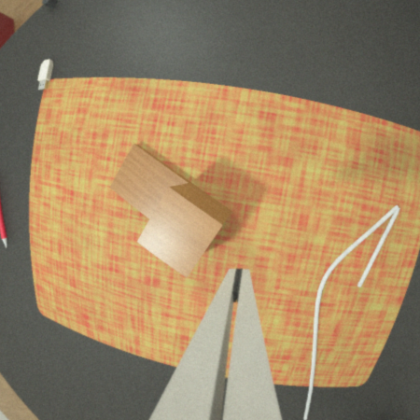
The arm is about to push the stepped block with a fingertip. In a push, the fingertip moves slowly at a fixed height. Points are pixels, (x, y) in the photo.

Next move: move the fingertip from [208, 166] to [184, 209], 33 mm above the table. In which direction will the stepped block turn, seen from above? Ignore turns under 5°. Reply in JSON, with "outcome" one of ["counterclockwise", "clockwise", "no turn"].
{"outcome": "no turn"}
